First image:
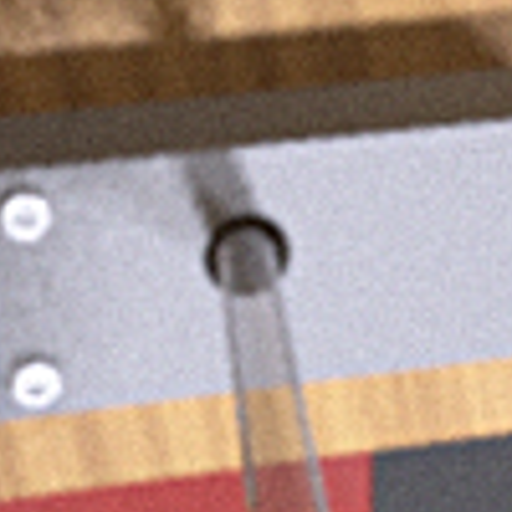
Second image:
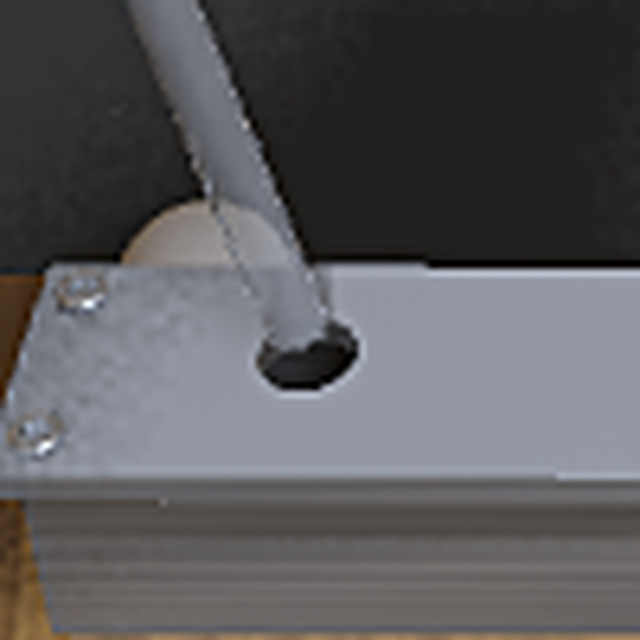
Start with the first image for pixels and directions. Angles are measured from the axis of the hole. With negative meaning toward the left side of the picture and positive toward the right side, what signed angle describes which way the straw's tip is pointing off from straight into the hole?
+10.2°
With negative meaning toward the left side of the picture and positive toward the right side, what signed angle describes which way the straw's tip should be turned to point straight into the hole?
-10.2°
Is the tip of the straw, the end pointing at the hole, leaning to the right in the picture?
Yes
